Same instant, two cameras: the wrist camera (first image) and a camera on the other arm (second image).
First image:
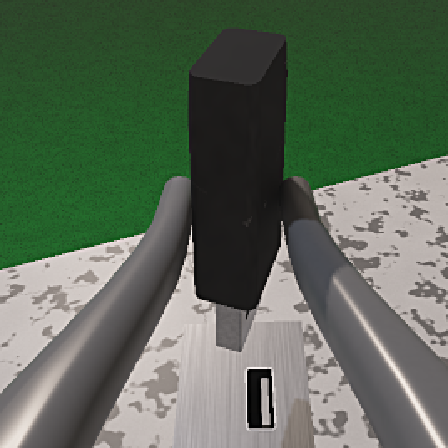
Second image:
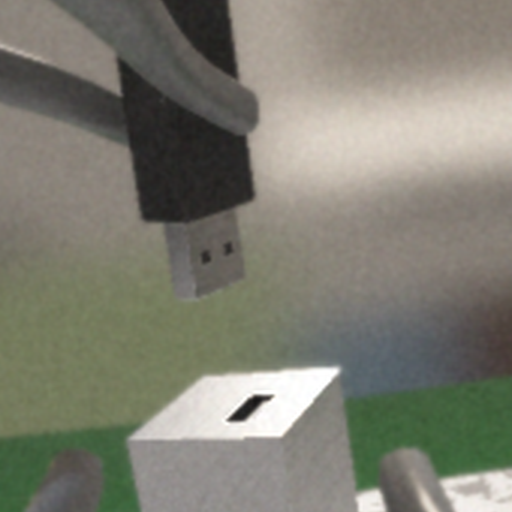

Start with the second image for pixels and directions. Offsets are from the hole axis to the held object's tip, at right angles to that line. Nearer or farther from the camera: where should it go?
nearer

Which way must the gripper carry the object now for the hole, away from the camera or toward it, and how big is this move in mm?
Toward the camera, 1.0 mm.

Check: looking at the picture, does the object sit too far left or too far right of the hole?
Too far left

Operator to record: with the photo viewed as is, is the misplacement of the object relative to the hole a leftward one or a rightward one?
Leftward

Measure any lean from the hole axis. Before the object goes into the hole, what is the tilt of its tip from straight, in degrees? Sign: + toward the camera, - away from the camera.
-2°

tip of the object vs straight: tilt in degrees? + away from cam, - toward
+2°
